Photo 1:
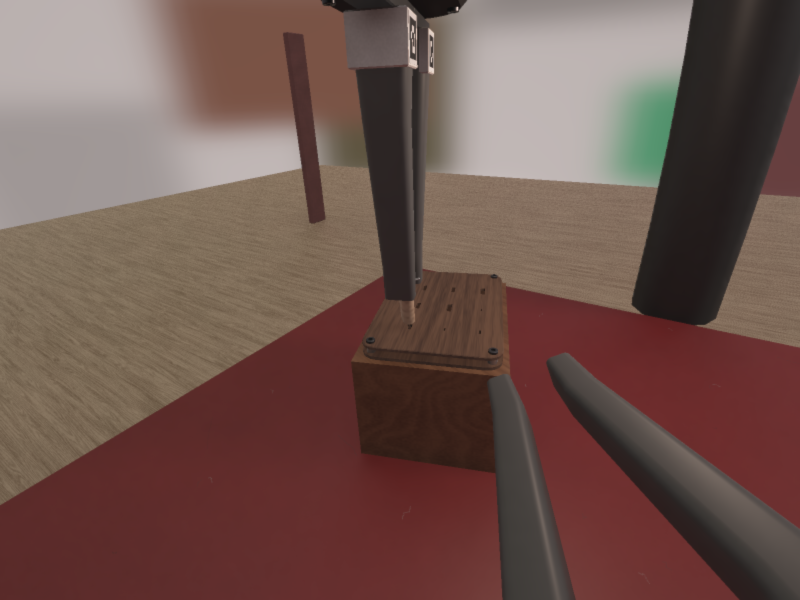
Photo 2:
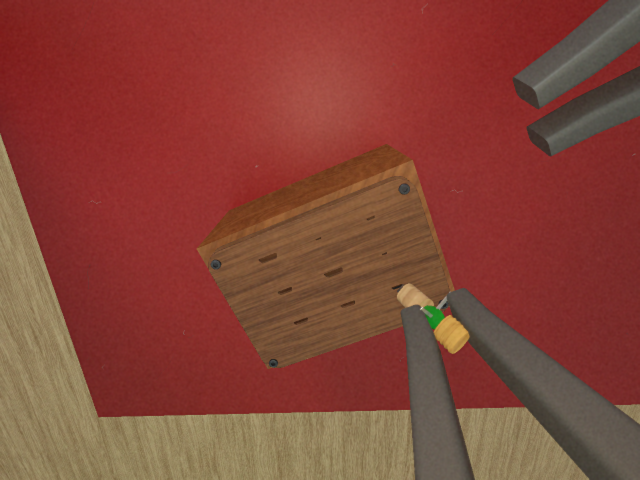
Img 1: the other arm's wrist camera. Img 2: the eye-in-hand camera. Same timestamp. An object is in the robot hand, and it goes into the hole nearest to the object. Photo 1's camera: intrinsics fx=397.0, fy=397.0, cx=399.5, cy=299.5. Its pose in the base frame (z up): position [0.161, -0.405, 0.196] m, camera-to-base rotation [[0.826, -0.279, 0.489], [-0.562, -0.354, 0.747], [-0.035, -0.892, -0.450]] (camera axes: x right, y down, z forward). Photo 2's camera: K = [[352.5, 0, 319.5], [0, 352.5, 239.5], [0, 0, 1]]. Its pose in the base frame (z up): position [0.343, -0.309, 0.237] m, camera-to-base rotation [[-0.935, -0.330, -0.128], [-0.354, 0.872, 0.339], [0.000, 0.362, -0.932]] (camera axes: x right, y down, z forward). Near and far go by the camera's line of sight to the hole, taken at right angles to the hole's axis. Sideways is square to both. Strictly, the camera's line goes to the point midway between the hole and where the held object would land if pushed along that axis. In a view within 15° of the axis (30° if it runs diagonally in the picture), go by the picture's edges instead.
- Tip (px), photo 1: (408, 325)
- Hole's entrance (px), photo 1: (410, 326)
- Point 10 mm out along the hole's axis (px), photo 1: (409, 311)
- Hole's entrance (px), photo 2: (397, 286)
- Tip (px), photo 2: (400, 288)
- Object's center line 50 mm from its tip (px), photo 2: (458, 340)
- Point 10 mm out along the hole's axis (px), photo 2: (401, 296)
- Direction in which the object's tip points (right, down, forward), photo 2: [-0.22, -0.26, 0.94]
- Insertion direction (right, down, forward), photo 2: [0.00, -0.36, 0.93]
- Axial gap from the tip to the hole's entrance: 1 mm
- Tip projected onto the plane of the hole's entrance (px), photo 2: (399, 286)
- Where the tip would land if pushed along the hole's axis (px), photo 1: (408, 327)
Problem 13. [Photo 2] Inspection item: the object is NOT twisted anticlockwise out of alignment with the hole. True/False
False
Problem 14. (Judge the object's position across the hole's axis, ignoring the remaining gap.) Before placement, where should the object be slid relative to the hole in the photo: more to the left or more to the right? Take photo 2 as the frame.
It should be slid more to the left.
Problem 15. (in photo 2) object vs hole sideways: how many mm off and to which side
1 mm, right
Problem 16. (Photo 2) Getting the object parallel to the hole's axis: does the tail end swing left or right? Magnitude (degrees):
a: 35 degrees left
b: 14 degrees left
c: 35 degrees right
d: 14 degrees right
b
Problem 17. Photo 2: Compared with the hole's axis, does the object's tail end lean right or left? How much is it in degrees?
Right, 14 degrees
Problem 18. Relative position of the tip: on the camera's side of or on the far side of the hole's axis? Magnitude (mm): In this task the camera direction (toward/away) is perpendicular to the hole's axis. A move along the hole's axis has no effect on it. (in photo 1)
Camera's side, 1 mm
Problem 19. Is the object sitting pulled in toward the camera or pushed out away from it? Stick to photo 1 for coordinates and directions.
Pulled in toward the camera, 1 mm.
